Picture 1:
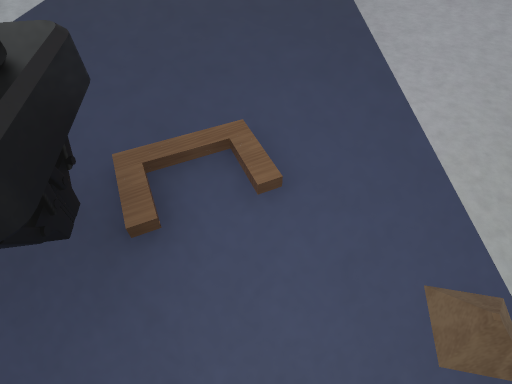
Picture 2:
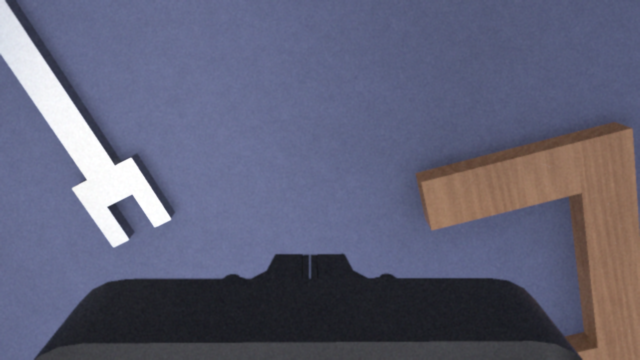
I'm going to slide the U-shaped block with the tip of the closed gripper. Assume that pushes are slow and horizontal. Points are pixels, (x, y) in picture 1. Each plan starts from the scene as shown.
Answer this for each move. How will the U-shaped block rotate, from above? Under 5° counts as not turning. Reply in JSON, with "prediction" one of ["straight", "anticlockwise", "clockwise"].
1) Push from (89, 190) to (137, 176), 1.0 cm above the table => {"prediction": "straight"}
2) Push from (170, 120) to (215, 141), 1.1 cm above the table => {"prediction": "clockwise"}
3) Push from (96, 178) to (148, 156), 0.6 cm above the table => {"prediction": "clockwise"}
